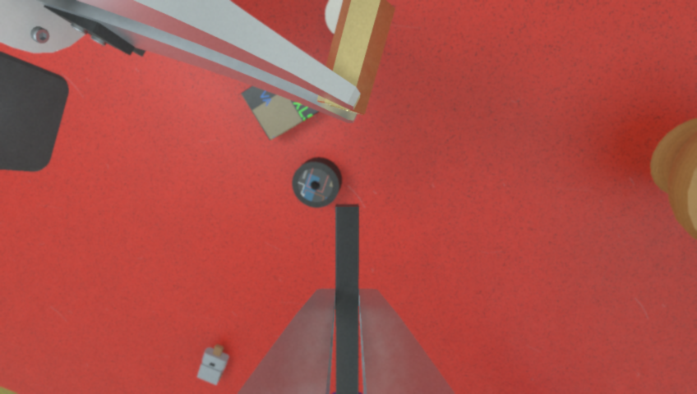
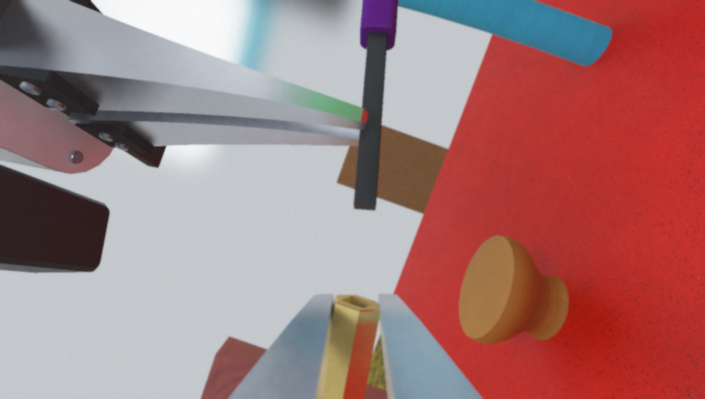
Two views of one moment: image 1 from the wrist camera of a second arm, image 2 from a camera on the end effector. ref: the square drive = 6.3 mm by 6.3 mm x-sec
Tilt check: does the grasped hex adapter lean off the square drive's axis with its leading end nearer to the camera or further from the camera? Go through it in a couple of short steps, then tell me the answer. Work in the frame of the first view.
If it were straight, the grasped hex adapter would be seen about 99° from end-on
It's seen about 92° from end-on
Its back end leans 99 - 92 = 7° nearer to the camera, so its leading end points further from the camera
=> further
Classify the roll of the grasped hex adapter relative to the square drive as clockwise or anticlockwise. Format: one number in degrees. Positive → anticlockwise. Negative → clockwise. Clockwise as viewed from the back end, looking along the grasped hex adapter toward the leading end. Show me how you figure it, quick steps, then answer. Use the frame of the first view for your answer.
Across its leading end, its midline runs from x=320, y=102 to x=359, y=114
Matched to the square drive, that would run from x=319, y=102 to x=361, y=114
So it's rolled about 23° anticlockwise
=> 23
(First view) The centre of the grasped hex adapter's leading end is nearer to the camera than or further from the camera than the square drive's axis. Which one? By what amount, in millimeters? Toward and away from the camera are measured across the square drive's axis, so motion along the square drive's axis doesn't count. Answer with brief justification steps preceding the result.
The first view: leading end at x=340, y=108, square drive at x=347, y=205
The second view: leading end at x=357, y=301, square drive at x=364, y=207
Let g be the gap along the axis, d the offset away from the first view's camera, and s the offset to the right in the first view
s ≈ -1.8 mm
In the first view it looks 25.7 mm out along the axis: 0.99 g + 0.12 d = 25.7
In the second view it looks 0.0 mm across the axis (right is positive): 1.0 d + 0.02 s = 0.0
Solving: g = 26.0 mm, d = 0.0 mm
=> 0.0 mm
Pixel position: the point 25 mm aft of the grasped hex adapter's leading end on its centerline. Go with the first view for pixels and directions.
x=367, y=9
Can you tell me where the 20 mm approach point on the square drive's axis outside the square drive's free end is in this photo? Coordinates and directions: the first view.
x=347, y=130
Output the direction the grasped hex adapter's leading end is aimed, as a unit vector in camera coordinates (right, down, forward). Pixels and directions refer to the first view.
[-0.28, 0.94, 0.20]
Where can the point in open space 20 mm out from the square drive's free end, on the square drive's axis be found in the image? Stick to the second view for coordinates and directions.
x=359, y=278
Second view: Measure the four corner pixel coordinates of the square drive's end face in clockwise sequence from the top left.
x=353, y=203, x=376, y=205, x=375, y=210, x=353, y=209
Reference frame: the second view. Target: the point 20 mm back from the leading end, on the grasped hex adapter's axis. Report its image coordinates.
x=343, y=377
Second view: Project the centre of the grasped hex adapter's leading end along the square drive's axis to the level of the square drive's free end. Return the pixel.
x=364, y=205
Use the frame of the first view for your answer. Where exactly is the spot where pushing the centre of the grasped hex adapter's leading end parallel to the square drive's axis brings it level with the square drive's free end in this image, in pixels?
x=340, y=205
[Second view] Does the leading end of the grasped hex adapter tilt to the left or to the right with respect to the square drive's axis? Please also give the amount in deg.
right, 6°
